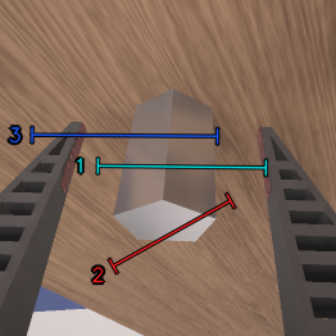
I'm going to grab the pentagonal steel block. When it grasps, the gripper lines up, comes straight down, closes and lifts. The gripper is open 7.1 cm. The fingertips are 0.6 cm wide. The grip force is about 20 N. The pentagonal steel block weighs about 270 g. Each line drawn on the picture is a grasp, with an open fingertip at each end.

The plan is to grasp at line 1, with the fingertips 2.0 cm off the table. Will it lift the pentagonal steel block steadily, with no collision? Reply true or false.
true
